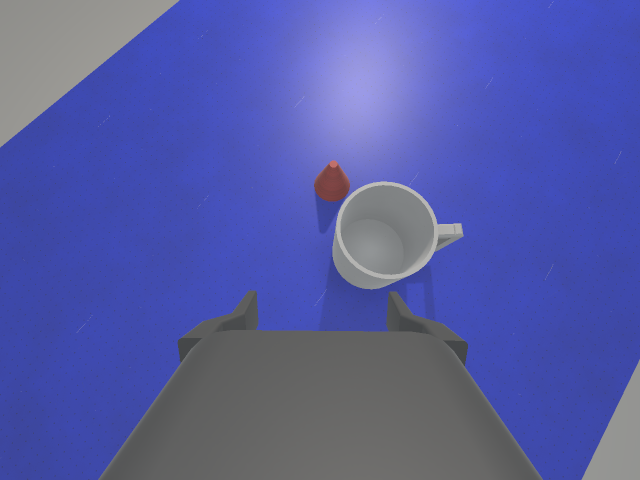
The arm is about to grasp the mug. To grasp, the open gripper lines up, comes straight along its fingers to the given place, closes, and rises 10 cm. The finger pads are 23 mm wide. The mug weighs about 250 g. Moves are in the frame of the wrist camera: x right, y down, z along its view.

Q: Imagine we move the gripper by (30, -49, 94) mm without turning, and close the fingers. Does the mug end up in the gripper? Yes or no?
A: Yes

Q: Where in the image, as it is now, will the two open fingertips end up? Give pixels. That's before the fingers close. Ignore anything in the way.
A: (313, 230) and (396, 230)

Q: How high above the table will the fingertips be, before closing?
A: 75 mm

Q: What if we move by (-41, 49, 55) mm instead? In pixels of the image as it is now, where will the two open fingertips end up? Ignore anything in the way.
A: (220, 354) and (317, 355)

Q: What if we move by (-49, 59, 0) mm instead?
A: (174, 408) and (304, 409)

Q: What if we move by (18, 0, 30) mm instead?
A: (293, 297) and (402, 298)

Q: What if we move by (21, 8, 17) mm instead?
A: (295, 314) and (412, 315)
